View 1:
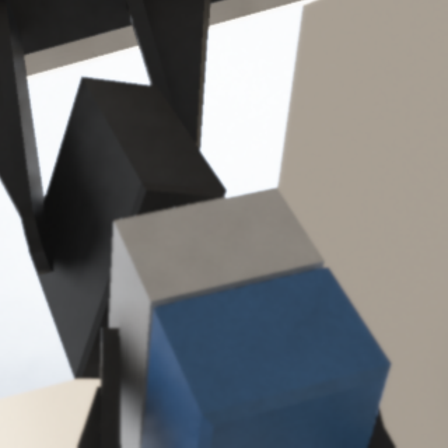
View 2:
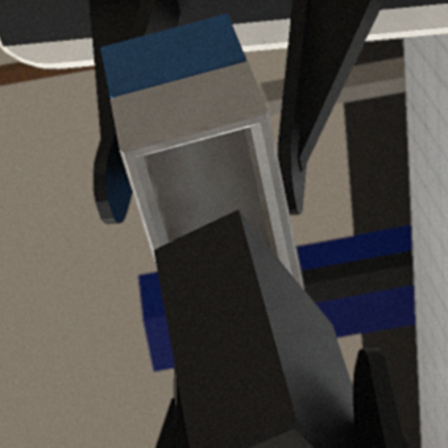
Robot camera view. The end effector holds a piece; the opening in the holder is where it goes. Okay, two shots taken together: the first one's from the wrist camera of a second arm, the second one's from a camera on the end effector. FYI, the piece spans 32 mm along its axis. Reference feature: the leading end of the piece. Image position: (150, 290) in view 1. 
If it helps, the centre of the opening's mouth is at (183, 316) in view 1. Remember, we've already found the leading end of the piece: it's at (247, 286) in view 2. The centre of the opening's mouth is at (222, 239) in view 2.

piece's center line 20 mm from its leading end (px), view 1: (109, 208)
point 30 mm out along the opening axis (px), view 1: (112, 169)
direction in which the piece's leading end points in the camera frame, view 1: [0.28, 0.44, -0.86]
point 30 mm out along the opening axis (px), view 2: (270, 402)
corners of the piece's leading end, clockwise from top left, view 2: (159, 246), (235, 210), (325, 321), (258, 350)
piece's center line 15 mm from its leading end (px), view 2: (271, 377)
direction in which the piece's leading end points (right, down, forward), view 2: [-0.16, -0.64, 0.75]
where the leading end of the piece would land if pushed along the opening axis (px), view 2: (236, 249)
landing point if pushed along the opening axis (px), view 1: (170, 332)

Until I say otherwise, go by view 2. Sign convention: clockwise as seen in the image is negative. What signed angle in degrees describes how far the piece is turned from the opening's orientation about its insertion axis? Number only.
17

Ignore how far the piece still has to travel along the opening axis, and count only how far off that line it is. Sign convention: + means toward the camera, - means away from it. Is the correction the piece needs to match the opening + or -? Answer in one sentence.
The correction is +.

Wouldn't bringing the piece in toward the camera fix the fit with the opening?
Yes

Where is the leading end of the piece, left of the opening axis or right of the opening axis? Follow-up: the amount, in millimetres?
2 mm right

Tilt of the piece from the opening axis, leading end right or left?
right

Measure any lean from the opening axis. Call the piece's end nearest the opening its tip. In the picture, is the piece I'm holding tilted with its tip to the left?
No

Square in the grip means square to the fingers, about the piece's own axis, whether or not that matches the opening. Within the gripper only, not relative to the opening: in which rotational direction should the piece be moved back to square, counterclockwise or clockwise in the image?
Clockwise

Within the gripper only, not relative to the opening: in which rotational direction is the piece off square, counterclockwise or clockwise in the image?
Counterclockwise

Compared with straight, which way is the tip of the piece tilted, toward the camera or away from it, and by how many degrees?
Toward the camera, 8°

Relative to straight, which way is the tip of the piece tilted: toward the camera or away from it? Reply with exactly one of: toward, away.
toward
